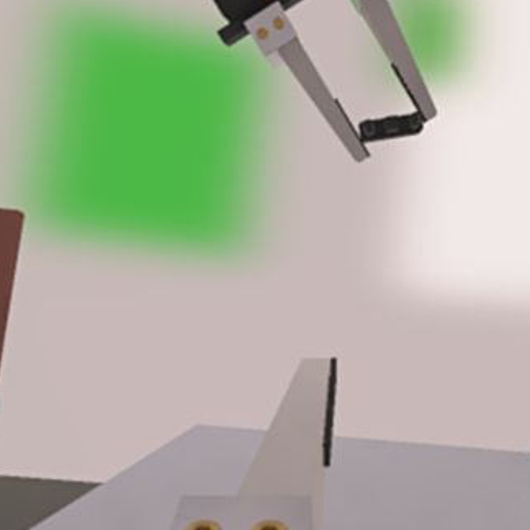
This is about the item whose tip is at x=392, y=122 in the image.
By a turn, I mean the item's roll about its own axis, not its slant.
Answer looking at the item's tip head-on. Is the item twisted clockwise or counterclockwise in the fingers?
clockwise
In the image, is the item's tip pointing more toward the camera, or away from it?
toward
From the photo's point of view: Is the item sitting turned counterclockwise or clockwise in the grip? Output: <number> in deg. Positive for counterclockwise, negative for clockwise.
-22
